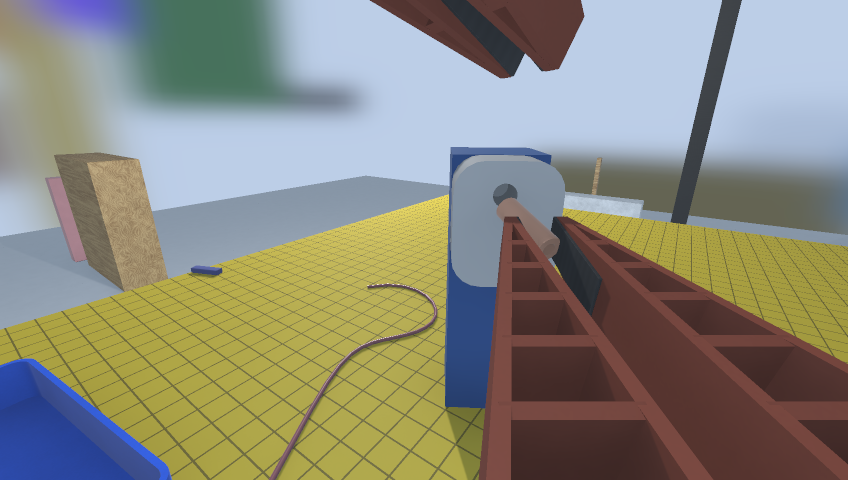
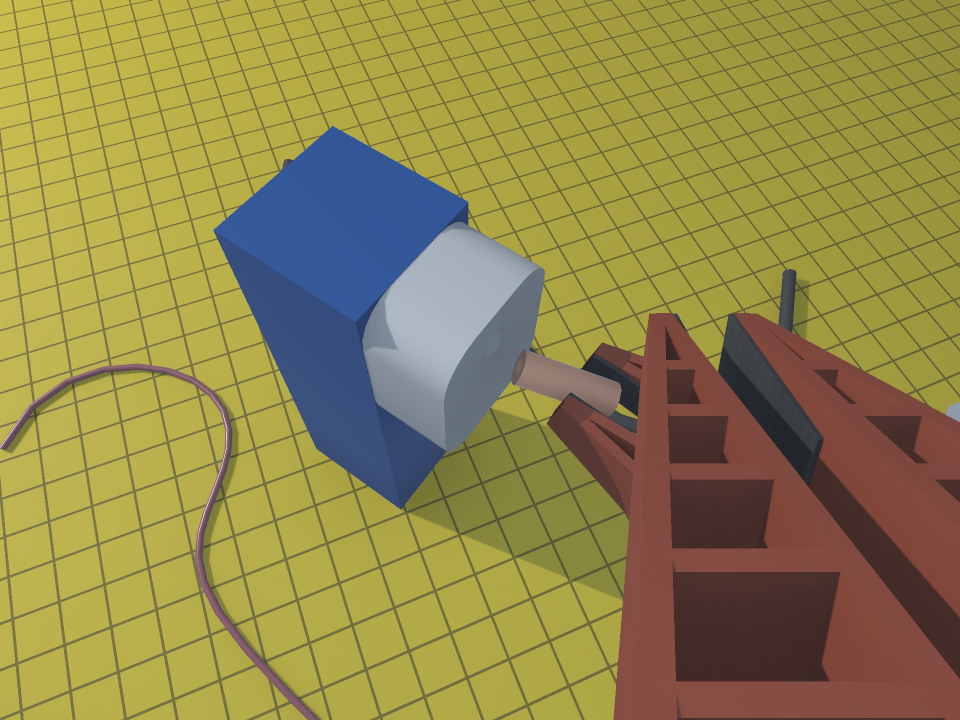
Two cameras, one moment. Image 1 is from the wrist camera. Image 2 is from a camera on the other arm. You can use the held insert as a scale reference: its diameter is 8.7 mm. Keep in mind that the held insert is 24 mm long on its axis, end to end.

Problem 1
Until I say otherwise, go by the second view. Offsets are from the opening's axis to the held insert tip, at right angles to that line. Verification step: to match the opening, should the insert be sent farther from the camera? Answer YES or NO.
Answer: NO
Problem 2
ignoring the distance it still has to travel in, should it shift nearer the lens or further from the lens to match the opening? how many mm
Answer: nearer the lens, 2.6 mm
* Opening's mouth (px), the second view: (493, 343)
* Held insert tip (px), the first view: (507, 208)
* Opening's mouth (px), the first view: (505, 195)
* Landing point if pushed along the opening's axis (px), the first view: (503, 203)
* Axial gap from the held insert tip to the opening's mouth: 7.5 mm
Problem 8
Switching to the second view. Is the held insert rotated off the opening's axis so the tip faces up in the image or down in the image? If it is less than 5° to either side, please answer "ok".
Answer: Down
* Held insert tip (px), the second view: (518, 367)
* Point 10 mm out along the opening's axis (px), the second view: (529, 365)
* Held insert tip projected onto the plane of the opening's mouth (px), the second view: (492, 350)
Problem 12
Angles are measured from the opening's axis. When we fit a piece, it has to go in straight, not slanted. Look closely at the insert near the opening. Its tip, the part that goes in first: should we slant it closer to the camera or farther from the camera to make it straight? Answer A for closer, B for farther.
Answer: B
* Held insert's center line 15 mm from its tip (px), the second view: (577, 387)
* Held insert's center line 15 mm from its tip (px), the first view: (531, 232)
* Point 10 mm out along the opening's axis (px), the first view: (510, 201)
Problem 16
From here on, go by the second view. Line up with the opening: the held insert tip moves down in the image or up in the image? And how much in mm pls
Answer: 1.6 mm up
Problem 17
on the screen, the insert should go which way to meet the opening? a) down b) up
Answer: b
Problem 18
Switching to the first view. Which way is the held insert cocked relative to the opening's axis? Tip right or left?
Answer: Left
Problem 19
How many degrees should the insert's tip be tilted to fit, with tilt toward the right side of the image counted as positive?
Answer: 23°
